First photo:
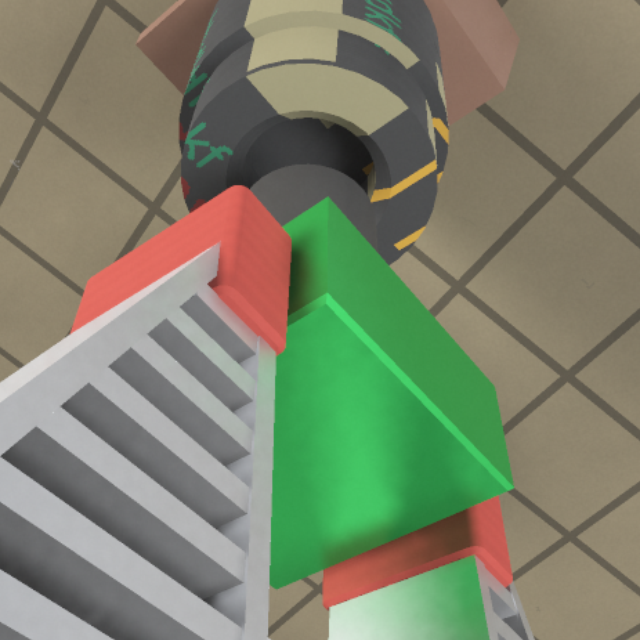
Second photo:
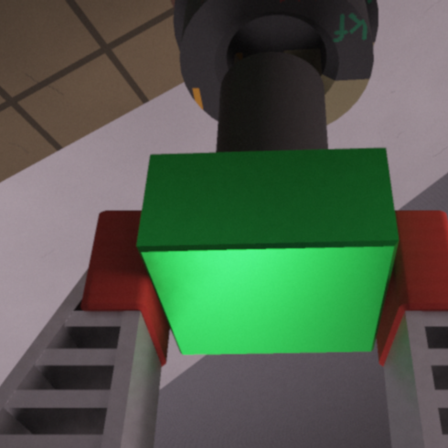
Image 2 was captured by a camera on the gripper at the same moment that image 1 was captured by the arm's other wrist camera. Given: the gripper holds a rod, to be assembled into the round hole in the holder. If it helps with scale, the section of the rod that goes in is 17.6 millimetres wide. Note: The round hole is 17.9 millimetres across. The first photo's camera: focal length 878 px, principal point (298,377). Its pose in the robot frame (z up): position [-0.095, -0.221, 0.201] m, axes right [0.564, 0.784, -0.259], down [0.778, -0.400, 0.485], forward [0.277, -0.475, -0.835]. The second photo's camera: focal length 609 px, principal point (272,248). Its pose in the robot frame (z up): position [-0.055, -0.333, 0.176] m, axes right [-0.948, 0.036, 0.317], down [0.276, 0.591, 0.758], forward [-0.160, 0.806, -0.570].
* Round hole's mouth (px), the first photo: (308,187)
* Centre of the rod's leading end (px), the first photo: (306,225)
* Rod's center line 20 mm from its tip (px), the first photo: (302,327)
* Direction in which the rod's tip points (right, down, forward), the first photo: [0.03, -0.69, 0.73]
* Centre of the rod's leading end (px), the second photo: (272,94)
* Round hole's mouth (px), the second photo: (276,67)
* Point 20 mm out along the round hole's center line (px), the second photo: (278,147)
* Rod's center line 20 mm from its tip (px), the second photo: (272,186)
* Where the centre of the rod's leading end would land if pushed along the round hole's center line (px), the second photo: (272,65)
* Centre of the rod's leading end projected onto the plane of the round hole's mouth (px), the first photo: (310,192)
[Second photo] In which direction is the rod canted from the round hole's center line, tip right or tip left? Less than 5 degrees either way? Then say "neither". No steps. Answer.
neither
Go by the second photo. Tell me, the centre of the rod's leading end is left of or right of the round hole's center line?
Left
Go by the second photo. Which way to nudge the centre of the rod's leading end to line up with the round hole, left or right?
Right
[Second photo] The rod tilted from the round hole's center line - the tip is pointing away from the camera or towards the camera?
Towards
